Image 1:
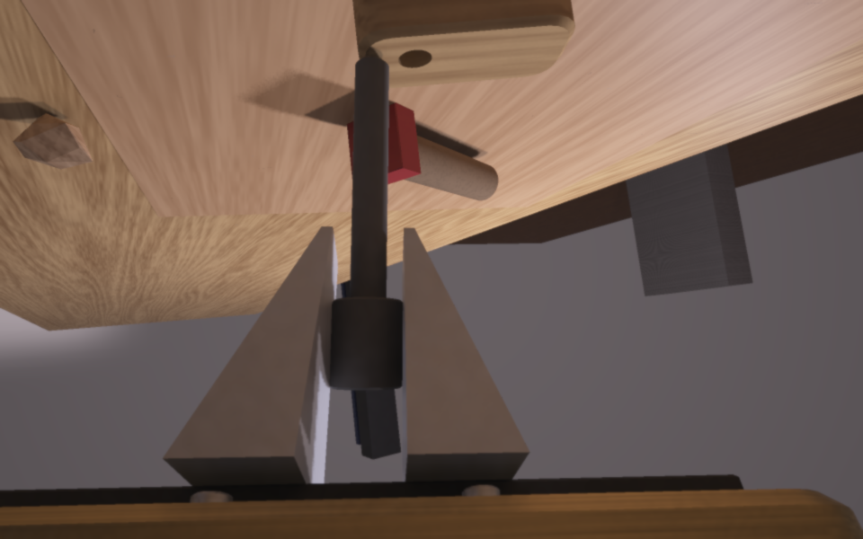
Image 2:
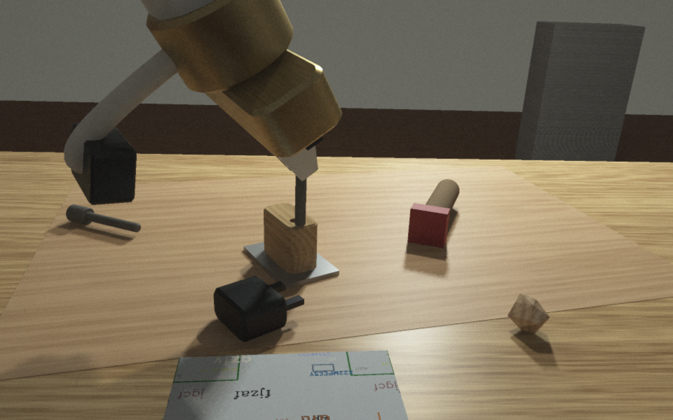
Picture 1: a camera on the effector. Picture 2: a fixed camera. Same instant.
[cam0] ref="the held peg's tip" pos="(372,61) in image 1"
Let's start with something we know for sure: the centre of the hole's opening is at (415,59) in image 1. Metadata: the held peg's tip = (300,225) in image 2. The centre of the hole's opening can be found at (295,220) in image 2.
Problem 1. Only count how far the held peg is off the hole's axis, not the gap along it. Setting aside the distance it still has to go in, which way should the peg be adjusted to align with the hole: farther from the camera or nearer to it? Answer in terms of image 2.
Farther
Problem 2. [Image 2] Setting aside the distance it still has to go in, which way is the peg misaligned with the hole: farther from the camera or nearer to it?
Nearer
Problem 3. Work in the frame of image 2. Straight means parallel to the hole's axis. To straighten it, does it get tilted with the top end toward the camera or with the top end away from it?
Top away
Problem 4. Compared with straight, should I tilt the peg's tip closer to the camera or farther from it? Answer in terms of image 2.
Closer to the camera.
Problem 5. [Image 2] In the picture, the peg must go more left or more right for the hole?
More left
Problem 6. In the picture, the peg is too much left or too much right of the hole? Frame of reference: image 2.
Too much right
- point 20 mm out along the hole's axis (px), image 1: (424,140)
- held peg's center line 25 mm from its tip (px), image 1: (370,164)
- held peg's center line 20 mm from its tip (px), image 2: (300,200)
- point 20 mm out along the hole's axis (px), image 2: (295,195)
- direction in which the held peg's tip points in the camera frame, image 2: [-0.05, 0.87, 0.48]
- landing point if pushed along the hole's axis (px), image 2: (300,225)
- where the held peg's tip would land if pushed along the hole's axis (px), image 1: (372,59)
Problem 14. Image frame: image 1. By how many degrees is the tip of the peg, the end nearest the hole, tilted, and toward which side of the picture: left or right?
6.4° to the right
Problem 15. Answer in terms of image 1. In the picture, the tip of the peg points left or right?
right
